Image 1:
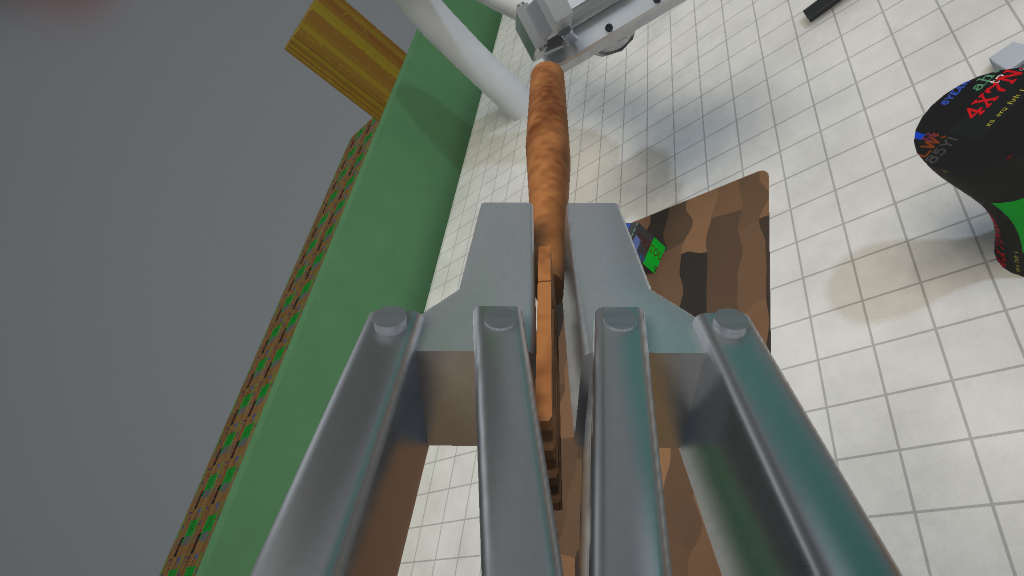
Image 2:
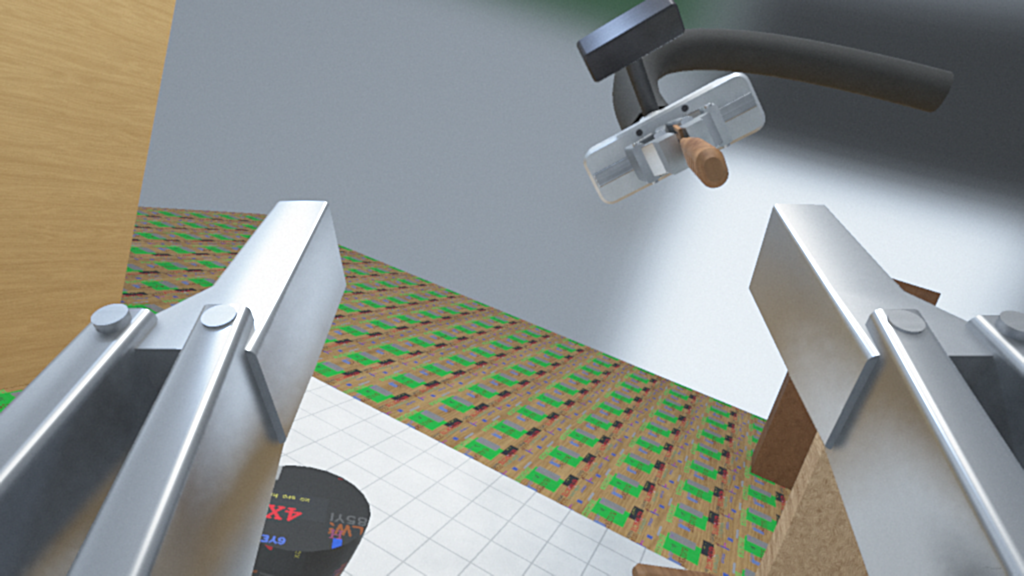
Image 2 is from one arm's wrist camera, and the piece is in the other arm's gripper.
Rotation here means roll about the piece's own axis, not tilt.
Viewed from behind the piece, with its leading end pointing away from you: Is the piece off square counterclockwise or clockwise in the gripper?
counterclockwise

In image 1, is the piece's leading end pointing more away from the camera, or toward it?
away
